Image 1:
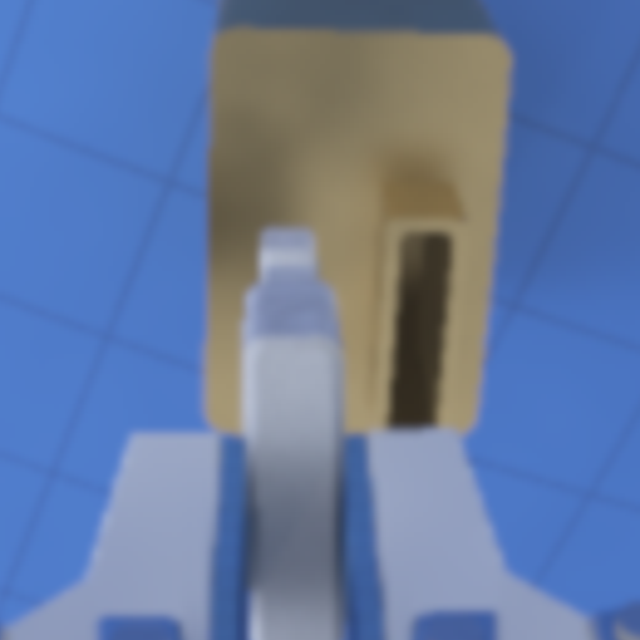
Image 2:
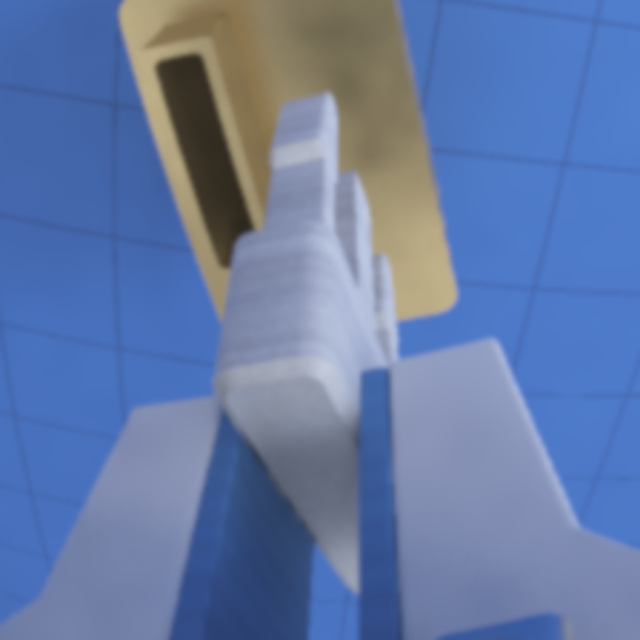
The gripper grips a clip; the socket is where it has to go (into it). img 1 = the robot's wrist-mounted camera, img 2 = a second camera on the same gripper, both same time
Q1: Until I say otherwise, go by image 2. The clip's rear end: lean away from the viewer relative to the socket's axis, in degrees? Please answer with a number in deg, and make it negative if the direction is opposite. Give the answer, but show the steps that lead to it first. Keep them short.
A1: If it were straight, the clip would be seen about 27° from end-on
It's seen about 34° from end-on
Its rear end leans 34 - 27 = 7° away from the viewer, so its tip points toward the viewer
So: 7

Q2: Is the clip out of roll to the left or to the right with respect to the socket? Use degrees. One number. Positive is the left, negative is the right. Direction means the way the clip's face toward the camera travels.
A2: 3

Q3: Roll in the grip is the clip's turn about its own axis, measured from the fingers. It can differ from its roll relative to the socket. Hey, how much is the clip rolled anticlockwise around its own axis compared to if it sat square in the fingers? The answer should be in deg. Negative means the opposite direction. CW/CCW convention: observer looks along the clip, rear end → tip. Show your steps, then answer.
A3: Across its tip, its midline runs from (314, 198) to (362, 187)
Square in the fingers, that would run from (314, 198) to (362, 187)
So it's rolled about 0°
So: 0

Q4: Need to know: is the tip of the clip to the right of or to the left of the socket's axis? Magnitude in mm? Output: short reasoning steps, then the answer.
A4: Tip at (338, 192), socket at (210, 167)
Gap along the axis ≈ 6.7 mm
Pushed straight in, it lands at (340, 171)
Its miss has a component of 127.1 px to the right
Scale that way ≈ 7.26 px/mm
Offset = 127.1 / 7.26 = 17.5 mm
So: 17.5 mm right

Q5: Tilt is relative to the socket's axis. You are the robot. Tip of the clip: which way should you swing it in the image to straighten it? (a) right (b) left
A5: a
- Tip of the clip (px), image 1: (289, 335)
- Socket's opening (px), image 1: (419, 341)
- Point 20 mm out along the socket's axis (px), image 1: (434, 419)
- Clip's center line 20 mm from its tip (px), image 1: (291, 397)
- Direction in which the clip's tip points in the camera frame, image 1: [-0.02, -0.12, 0.99]
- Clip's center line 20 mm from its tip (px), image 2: (338, 294)
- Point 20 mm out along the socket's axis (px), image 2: (179, 238)
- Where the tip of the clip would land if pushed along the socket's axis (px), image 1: (289, 312)

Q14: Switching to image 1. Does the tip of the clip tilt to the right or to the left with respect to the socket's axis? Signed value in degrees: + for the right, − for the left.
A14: -1

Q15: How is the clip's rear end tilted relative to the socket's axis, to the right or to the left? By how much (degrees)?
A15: 1° right
